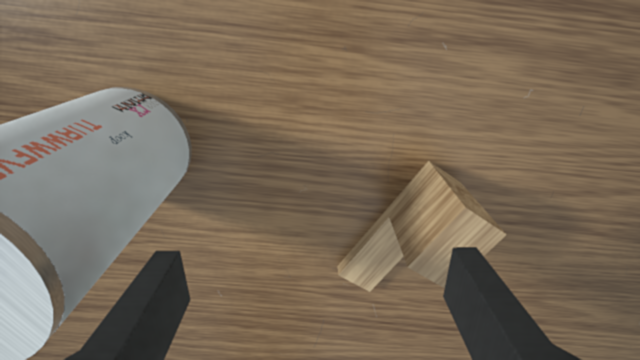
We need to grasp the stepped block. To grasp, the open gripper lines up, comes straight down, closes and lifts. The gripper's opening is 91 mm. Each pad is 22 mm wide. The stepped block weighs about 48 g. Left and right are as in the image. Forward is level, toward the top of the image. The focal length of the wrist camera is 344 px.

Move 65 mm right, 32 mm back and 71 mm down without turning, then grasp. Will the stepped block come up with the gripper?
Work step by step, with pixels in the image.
Open fingertips: [350, 234] and [507, 232]
Their height above the table: 31 mm
Way in: clear.
The fingers overlap it by 27 mm from their tips.
Width at the pads: 40 mm
Once gripped, the pads press on it about 5° from head-on.
Weight: about 48 g
Center of mass: [425, 226], 1 mm horizontally from the middle of where it's gripped
The pads can hold that.
Answer: Yes
